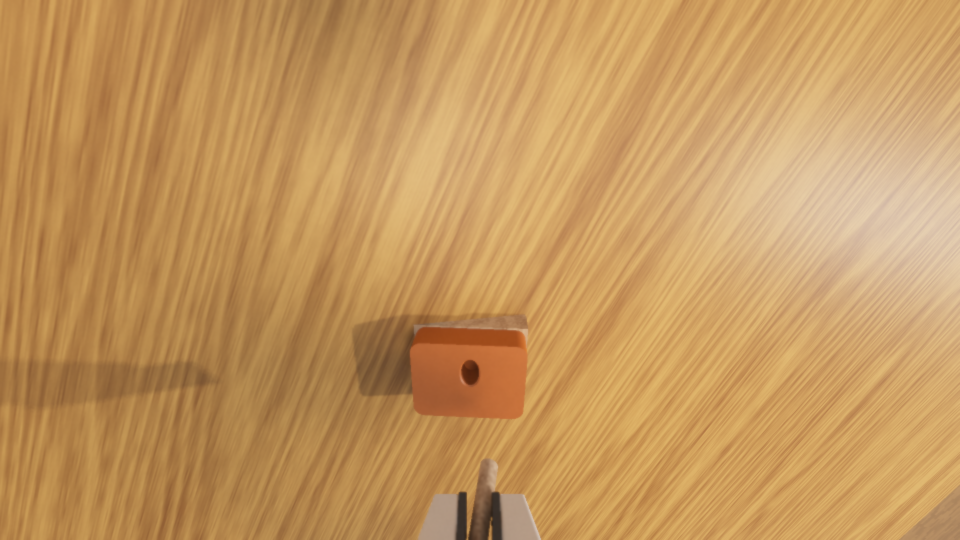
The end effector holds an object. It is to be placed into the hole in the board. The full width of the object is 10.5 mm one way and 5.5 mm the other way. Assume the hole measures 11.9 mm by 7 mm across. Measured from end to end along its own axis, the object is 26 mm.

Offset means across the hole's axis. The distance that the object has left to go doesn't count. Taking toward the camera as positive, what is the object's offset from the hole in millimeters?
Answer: -10 mm
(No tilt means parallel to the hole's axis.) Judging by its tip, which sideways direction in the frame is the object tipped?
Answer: Right
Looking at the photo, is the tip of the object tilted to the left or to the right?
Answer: To the right.
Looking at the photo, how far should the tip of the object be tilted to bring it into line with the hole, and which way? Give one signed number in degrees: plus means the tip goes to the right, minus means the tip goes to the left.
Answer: -7°
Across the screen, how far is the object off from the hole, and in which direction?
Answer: 9 mm to the right
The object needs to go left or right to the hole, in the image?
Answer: Left
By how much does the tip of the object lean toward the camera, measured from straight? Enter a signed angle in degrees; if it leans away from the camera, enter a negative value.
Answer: 18°
